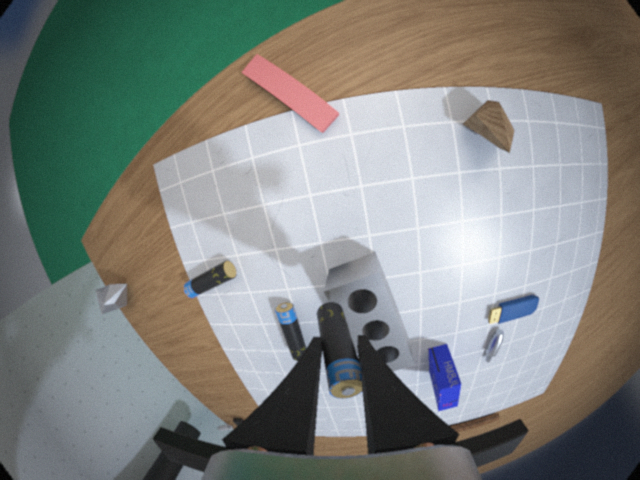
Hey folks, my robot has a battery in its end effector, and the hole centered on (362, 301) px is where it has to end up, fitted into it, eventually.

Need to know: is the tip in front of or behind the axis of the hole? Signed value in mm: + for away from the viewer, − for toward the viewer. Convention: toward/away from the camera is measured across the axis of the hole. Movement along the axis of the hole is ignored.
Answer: 0.6
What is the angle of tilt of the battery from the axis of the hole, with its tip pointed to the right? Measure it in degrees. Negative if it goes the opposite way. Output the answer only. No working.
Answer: -14
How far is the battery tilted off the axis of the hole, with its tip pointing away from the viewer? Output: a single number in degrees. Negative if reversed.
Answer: 0
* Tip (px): (329, 312)
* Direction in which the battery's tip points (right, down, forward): [-0.10, -0.34, 0.93]
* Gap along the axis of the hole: 11.6 mm
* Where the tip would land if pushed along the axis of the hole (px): (332, 300)
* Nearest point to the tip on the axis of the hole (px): (362, 313)
